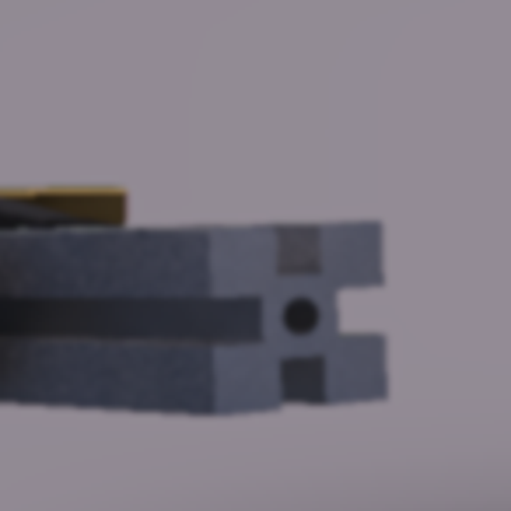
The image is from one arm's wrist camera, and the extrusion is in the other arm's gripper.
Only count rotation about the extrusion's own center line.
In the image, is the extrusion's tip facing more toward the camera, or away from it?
Toward
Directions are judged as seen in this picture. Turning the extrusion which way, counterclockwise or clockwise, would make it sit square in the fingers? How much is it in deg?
1 degree clockwise
